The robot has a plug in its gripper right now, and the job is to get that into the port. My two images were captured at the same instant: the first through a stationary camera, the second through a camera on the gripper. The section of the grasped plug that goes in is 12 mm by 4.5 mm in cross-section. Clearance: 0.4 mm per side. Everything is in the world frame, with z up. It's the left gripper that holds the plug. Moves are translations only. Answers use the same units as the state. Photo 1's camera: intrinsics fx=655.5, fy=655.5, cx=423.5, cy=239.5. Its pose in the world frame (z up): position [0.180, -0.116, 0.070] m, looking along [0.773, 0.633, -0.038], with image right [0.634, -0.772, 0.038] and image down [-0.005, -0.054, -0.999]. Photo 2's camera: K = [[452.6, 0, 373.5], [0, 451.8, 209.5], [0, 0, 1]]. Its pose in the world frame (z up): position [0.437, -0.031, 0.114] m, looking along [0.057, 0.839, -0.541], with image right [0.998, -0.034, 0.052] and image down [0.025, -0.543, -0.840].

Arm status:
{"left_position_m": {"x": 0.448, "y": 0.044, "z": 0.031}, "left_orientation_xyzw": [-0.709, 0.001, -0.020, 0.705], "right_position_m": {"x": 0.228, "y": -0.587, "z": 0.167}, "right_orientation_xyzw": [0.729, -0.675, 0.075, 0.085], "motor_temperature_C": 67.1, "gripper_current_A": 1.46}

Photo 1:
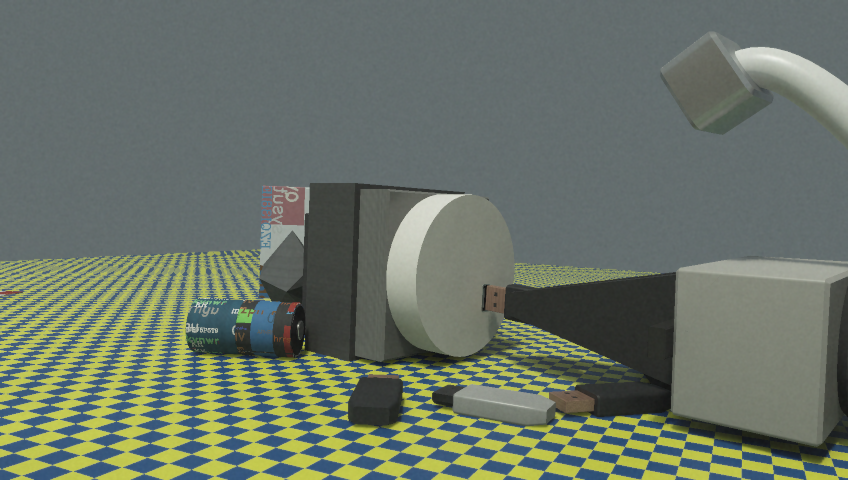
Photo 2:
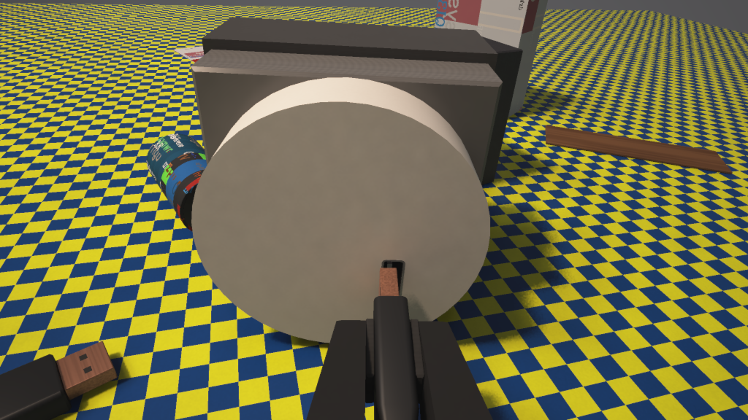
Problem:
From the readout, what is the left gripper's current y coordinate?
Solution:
0.044
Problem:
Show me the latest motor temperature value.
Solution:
67.1 C
